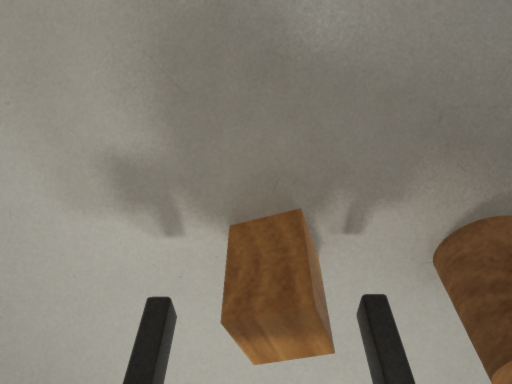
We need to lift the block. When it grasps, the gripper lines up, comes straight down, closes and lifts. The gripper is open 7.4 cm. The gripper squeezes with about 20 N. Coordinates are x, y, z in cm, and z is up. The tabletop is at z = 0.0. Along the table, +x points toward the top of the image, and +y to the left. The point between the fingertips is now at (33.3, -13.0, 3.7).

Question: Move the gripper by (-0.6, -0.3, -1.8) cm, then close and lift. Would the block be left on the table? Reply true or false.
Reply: false

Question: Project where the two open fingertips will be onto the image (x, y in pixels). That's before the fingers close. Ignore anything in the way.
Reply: (190, 279) and (352, 277)
